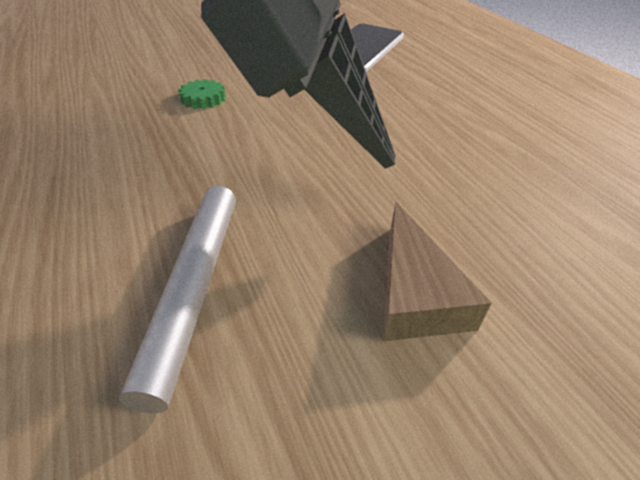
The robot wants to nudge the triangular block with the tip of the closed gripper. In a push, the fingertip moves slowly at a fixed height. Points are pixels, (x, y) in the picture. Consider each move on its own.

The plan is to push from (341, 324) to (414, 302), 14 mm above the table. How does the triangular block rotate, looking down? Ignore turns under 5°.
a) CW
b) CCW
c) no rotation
b

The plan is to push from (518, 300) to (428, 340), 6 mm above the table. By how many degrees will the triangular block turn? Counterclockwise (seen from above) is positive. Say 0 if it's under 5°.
-62

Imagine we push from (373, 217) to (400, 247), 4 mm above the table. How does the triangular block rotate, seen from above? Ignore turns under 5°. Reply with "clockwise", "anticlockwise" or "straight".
clockwise
